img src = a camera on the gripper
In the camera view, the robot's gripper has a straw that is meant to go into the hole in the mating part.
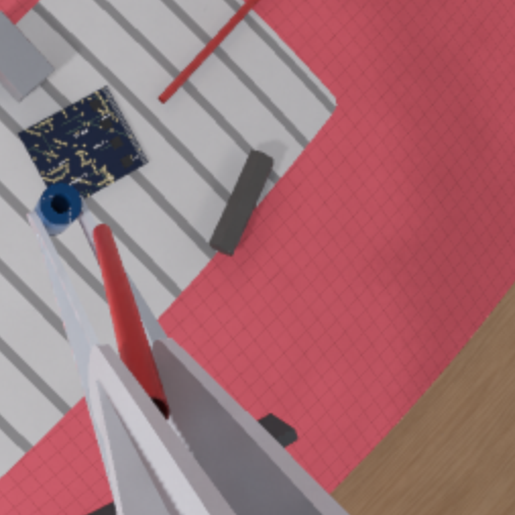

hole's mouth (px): (61, 203)
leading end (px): (102, 233)
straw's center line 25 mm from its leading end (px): (107, 250)
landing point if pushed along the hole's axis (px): (95, 237)
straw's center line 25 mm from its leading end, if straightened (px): (115, 223)

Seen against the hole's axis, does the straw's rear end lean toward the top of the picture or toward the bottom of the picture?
down

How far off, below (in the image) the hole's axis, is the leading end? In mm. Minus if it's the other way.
12.1

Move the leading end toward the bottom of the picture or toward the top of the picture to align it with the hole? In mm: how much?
12.1 mm up

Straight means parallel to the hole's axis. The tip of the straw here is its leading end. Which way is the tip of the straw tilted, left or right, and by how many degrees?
Right, 6.1 degrees

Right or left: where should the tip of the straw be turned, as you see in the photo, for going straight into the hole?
left
